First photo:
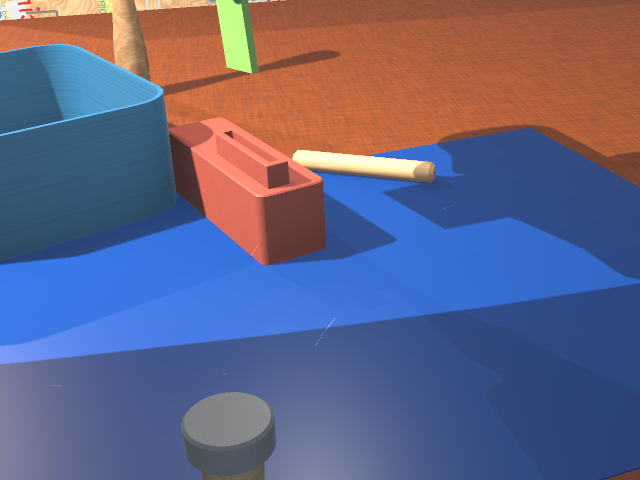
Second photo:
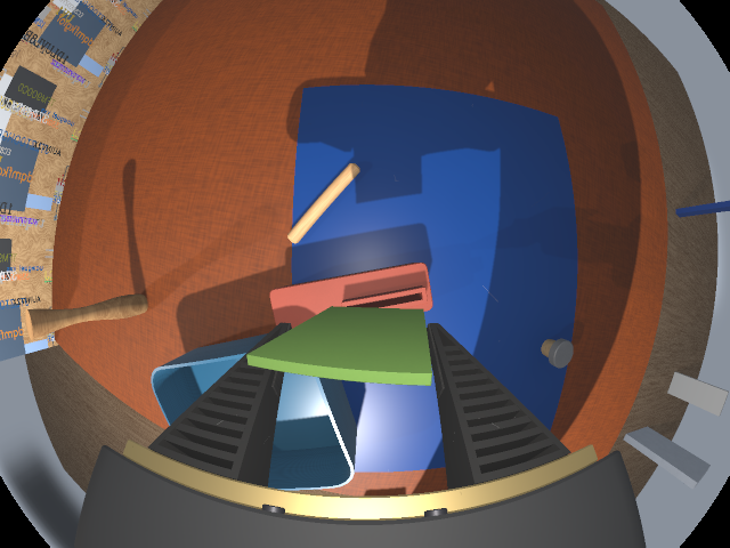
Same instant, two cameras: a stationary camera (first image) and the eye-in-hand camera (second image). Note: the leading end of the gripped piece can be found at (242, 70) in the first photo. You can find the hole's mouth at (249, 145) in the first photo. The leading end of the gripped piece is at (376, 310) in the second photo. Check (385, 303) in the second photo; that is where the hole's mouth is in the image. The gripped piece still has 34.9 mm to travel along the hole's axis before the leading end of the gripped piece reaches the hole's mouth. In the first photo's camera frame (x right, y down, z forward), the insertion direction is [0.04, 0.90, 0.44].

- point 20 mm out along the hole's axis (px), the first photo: (246, 105)
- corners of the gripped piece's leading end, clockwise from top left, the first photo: (226, 67), (233, 66), (259, 72), (252, 74)
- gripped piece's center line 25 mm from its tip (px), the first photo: (233, 15)
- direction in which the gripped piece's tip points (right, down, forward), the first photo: [0.13, 0.95, 0.29]
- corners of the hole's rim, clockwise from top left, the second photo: (346, 306), (421, 292), (422, 299), (348, 313)
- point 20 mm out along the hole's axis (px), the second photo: (387, 308)
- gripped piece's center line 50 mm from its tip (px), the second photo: (354, 340)
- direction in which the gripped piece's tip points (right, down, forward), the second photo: [0.19, -0.06, 0.98]
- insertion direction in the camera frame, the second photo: [0.01, -0.03, 1.00]
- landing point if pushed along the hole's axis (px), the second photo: (374, 301)
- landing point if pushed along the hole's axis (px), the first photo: (247, 140)

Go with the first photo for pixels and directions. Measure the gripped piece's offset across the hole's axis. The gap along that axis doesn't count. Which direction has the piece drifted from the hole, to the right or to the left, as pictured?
It has drifted to the left.

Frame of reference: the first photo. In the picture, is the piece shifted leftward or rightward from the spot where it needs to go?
It's shifted leftward.

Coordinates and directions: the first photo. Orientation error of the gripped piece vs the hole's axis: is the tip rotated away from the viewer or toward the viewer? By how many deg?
toward, 10 deg

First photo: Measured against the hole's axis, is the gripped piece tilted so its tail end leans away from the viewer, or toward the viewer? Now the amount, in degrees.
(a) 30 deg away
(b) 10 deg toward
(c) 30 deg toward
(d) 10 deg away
d

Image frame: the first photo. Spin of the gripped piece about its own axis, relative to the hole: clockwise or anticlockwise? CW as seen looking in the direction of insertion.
clockwise

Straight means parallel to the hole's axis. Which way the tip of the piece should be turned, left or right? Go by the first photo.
It should be turned to the left.

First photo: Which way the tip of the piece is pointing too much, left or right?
It points too much to the right.

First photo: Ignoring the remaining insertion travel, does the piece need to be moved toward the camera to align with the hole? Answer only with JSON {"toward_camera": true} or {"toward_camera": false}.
{"toward_camera": true}

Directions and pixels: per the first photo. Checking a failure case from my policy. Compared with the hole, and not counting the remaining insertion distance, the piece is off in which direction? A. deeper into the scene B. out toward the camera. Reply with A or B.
A
